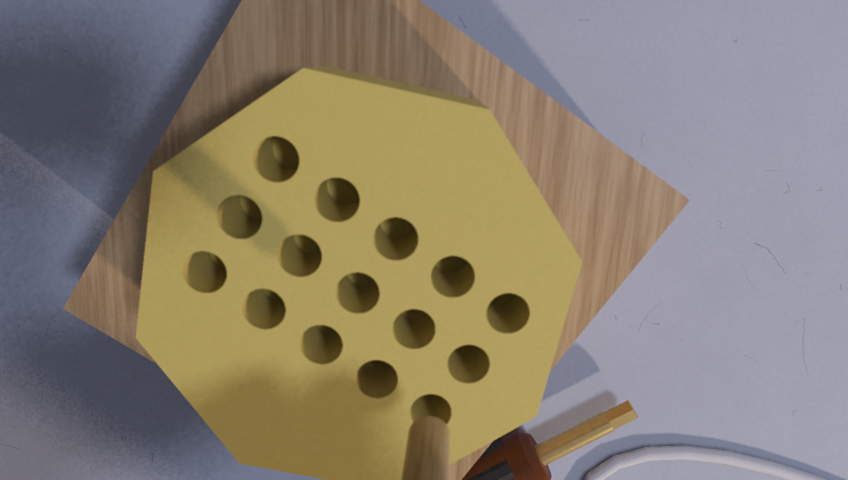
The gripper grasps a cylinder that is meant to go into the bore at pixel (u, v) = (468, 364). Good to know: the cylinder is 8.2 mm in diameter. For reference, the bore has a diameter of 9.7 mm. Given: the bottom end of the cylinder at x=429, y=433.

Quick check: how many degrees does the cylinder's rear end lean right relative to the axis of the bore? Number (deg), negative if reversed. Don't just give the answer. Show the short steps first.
Tip at x=429, y=433
10 mm back along its center line: x=426, y=463
If it were straight, that would be at x=429, y=463
The difference has a component of 2.6 px left
At about 5.54 px/mm, that's 2.6 / 5.54 = 0.5 mm
Its rear end leans asin(0.5 / 10) = 3° that way, so its tip points right
So: -3
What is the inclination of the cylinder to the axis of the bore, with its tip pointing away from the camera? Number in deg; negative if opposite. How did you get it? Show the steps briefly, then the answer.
If it were straight, the cylinder would be seen about 32° from end-on
It's seen about 31° from end-on
Its rear end leans 32 - 31 = 1° closer to the camera, so its tip points farther from the camera
So: 1
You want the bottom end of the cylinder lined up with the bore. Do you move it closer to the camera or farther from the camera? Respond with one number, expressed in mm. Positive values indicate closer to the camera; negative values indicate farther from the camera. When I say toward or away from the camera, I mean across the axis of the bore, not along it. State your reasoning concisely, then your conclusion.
Tip at x=429, y=433, bore at x=468, y=364
Gap along the axis ≈ 22.3 mm
Pushed straight in, it lands at x=429, y=379
Its miss has a component of 13.4 px farther from the camera
Scale that way ≈ 4.01 px/mm
Offset = 13.4 / 4.01 = 3.3 mm
So: 3.3
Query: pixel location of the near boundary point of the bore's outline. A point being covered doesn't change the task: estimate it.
x=467, y=344
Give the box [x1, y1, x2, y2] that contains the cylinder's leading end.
[411, 417, 447, 449]
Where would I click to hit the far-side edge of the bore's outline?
x=469, y=383
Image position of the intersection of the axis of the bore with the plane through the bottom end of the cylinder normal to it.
x=475, y=415
